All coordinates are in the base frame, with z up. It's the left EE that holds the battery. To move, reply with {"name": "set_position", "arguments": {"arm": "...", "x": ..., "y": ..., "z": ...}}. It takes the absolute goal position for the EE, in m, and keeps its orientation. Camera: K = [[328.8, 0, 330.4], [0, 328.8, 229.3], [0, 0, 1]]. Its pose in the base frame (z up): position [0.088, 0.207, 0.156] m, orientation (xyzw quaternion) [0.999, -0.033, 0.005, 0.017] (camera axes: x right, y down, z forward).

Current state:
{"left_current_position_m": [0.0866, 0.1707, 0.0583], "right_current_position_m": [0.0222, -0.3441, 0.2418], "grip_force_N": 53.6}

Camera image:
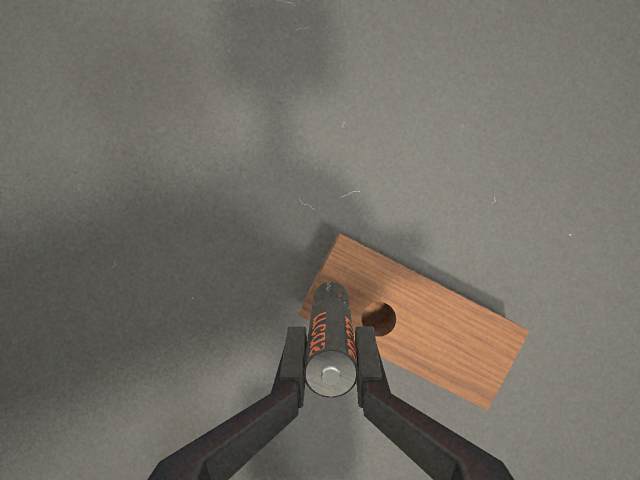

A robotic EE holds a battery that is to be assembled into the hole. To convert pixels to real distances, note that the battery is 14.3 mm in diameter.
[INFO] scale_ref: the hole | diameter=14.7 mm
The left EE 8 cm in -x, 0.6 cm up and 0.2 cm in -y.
{"name": "set_position", "arguments": {"arm": "left", "x": 0.0066, "y": 0.1687, "z": 0.0643}}
